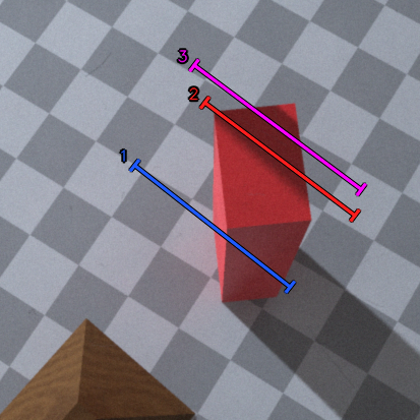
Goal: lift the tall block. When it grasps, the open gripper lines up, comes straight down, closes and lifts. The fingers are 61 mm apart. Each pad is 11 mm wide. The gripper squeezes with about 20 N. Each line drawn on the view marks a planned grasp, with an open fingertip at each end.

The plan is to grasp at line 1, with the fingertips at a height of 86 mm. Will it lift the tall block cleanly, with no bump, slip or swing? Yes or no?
No
